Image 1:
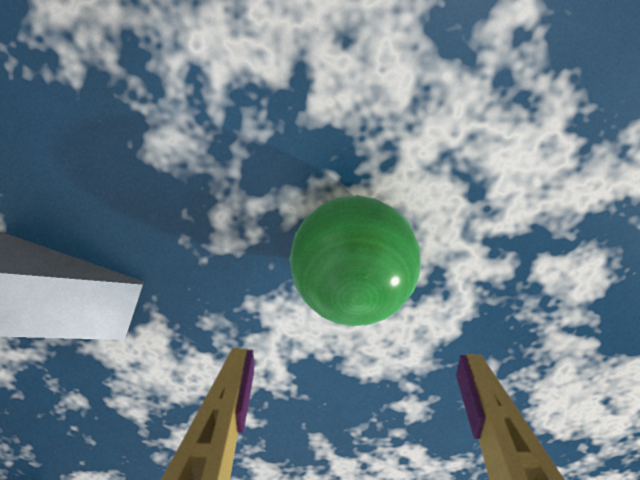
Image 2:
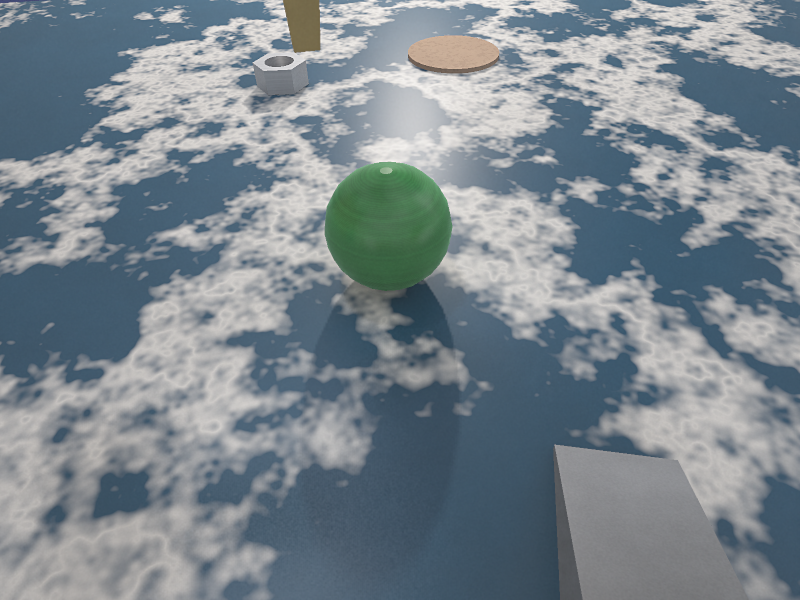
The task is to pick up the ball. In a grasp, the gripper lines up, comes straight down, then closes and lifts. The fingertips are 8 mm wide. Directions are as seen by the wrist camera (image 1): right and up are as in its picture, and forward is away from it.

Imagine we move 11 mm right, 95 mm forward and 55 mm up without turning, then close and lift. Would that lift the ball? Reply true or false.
false

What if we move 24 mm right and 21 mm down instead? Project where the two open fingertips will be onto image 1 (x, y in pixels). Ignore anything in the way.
[337, 432] and [540, 437]

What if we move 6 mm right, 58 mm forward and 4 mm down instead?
[289, 335] and [434, 339]

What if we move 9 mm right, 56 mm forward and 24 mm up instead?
[296, 264] and [443, 267]

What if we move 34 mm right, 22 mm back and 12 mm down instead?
[381, 429] and [622, 435]

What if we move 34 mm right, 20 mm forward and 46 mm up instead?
[367, 204] and [546, 209]

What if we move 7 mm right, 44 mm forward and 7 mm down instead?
[287, 349] and [444, 353]

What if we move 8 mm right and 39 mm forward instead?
[288, 334] and [449, 338]
